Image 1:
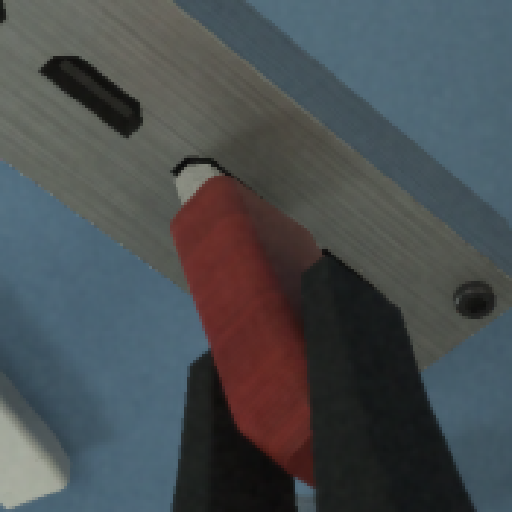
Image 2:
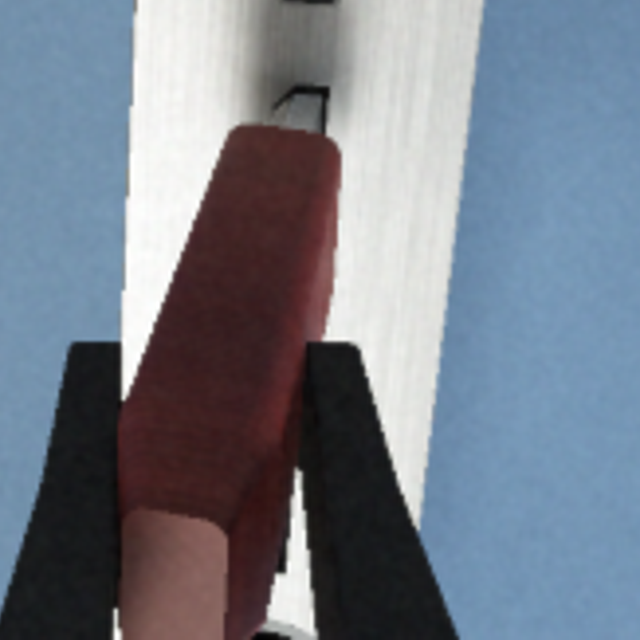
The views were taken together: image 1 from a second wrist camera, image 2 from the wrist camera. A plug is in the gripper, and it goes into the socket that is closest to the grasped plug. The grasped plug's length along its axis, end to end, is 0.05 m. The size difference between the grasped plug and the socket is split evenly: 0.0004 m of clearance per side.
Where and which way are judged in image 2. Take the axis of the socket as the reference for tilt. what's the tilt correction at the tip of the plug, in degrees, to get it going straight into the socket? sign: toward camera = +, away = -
+6°
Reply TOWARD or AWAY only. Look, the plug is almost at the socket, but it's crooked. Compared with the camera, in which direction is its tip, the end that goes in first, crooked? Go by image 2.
AWAY
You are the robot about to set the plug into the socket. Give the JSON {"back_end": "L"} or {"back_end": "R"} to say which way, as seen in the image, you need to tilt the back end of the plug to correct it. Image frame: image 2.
{"back_end": "R"}
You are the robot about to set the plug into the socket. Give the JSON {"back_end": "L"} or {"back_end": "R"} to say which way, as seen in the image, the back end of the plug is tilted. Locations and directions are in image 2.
{"back_end": "L"}
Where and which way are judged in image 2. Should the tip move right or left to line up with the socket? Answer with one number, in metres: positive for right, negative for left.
0.0002
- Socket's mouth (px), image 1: [224, 191]
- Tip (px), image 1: [225, 194]
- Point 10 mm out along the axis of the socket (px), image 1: [226, 242]
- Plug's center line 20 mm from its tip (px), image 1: [264, 283]
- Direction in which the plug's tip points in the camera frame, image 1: [-0.21, -0.35, 0.91]
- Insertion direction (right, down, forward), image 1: [0.00, -0.47, 0.88]
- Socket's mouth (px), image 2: [296, 152]
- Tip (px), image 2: [295, 160]
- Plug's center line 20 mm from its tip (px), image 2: [258, 290]
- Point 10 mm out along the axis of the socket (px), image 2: [305, 221]
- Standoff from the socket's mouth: 0.0010 m
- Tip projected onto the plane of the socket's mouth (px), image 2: [294, 154]
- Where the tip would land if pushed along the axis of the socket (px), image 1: [224, 189]
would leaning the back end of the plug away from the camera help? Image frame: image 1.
yes
